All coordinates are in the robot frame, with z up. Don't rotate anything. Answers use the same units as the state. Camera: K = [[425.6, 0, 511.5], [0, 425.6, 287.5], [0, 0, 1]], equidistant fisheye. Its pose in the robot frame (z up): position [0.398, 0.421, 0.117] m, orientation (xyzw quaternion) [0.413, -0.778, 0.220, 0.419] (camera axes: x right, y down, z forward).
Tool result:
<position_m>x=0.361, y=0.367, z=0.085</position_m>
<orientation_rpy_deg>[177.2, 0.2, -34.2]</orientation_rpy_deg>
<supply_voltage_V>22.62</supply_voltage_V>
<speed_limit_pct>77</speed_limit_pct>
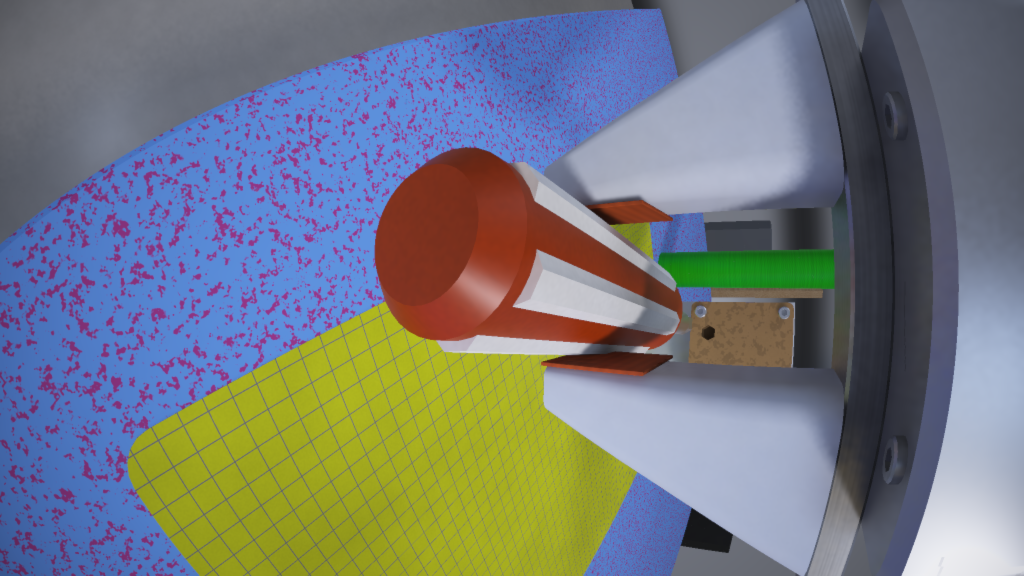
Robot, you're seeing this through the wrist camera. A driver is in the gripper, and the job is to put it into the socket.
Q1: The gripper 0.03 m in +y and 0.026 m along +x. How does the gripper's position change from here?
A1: x=0.026, y=0.030, z=0.000

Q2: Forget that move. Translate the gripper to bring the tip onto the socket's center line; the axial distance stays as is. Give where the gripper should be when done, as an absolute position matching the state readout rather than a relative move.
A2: x=0.361, y=0.367, z=0.085
